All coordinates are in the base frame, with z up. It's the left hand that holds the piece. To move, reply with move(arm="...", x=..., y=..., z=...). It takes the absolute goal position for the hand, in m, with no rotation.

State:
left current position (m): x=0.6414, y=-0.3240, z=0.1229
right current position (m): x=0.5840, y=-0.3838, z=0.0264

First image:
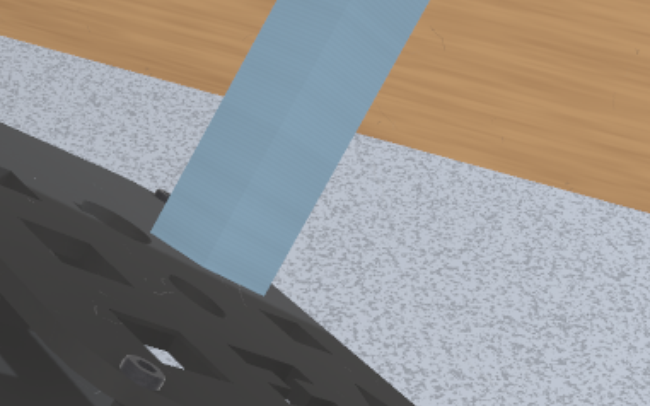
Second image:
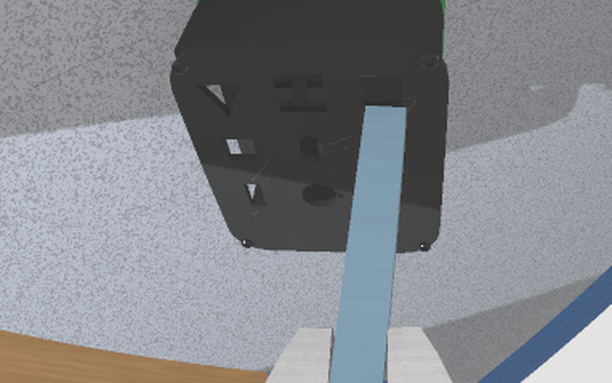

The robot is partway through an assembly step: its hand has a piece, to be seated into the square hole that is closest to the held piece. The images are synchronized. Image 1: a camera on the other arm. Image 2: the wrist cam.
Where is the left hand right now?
x=0.6414, y=-0.3240, z=0.1229
